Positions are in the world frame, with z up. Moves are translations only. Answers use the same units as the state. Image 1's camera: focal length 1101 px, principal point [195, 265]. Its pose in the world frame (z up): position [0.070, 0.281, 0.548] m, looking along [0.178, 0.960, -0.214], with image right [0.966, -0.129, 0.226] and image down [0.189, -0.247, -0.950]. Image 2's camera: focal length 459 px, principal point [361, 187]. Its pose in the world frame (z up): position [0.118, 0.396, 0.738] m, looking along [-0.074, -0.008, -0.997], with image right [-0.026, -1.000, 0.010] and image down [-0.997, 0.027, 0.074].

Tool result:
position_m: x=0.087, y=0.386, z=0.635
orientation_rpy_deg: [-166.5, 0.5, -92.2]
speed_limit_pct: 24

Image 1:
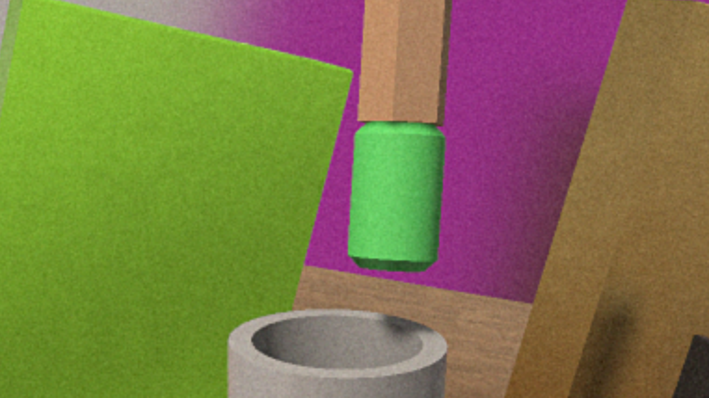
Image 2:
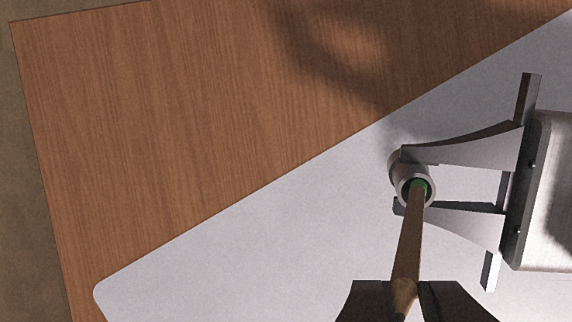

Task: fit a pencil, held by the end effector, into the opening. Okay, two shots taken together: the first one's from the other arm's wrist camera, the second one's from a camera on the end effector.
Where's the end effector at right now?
x=0.087, y=0.386, z=0.635

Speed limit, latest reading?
24%

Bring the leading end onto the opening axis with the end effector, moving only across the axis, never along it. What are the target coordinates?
x=0.083, y=0.386, z=0.634
